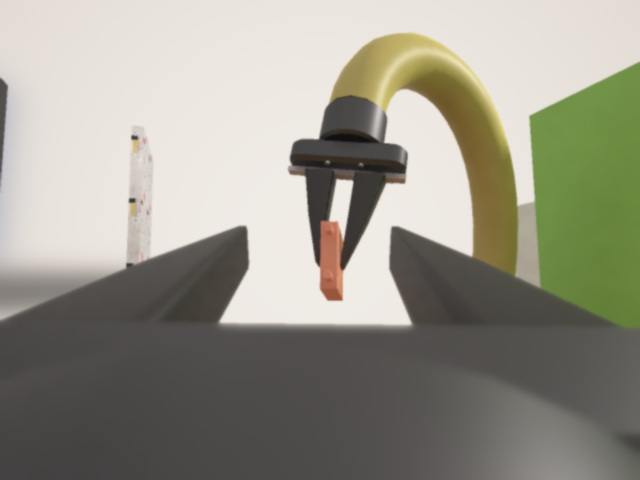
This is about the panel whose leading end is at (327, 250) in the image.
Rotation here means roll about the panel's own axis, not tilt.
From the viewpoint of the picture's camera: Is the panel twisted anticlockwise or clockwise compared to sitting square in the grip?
Anticlockwise
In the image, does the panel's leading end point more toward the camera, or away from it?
Toward
